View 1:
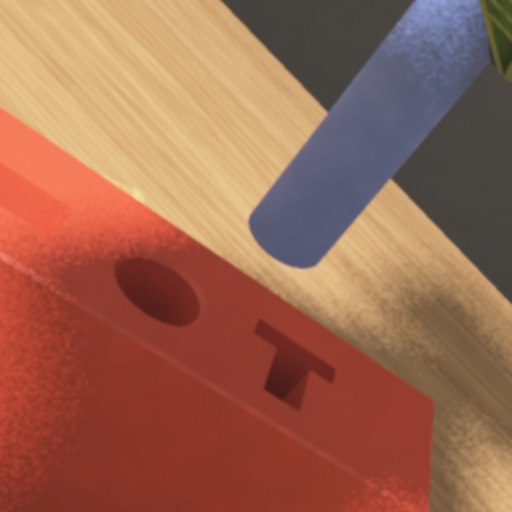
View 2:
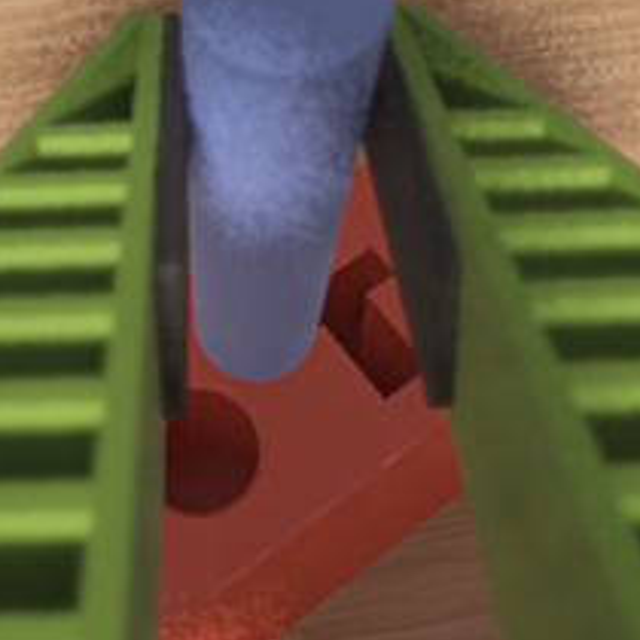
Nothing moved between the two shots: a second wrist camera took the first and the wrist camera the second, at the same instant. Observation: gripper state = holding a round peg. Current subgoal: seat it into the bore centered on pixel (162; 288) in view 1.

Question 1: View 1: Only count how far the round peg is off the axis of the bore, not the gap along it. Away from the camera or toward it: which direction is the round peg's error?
Away from the camera.

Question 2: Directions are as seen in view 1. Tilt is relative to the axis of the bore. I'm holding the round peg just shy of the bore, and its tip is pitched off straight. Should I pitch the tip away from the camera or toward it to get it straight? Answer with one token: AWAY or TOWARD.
TOWARD

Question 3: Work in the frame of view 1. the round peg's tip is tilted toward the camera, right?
no

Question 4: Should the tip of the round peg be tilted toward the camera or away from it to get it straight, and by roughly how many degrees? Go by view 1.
Toward the camera, 8°

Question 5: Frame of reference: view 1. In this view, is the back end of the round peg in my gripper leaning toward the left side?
Yes

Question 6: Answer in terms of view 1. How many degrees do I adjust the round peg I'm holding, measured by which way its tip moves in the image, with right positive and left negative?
-3°

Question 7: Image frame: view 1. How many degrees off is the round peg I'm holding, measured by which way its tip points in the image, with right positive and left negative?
3°

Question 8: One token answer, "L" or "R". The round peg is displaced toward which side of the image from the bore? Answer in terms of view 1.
R

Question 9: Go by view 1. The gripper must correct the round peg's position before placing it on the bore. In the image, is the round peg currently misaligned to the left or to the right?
To the right

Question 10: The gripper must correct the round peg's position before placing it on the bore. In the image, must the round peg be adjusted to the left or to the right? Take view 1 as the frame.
To the left
